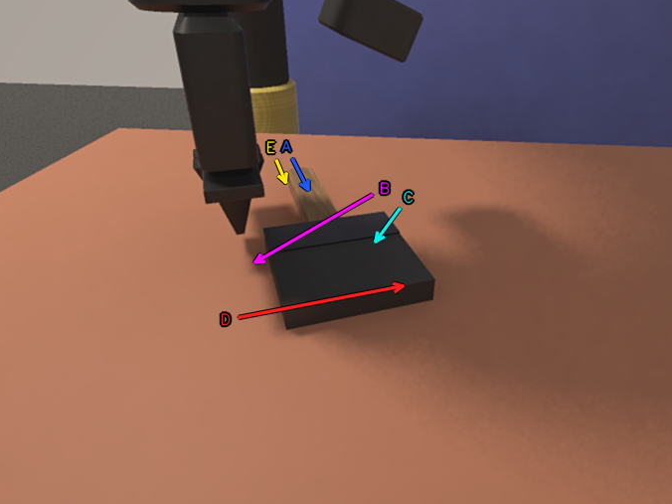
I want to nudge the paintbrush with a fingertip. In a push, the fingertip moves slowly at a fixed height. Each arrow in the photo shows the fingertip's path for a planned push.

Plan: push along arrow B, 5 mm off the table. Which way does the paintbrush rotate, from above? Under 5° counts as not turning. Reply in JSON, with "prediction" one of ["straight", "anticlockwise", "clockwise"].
{"prediction": "anticlockwise"}
